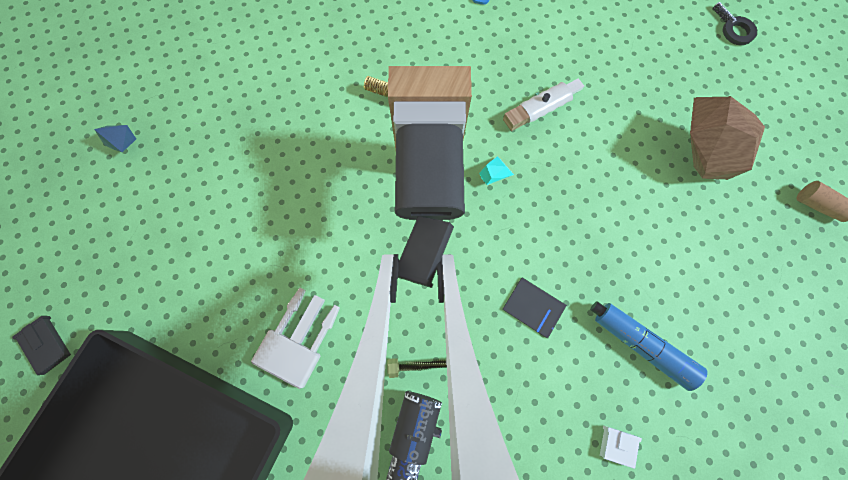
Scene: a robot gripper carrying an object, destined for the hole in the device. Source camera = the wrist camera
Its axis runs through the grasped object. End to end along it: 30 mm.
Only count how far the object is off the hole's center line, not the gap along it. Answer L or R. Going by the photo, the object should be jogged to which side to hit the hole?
L
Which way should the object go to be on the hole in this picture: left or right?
left
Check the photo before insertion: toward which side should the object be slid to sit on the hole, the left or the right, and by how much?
The left, 2 mm
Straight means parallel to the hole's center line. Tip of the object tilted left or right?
Right
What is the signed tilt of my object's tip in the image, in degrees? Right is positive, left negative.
22°
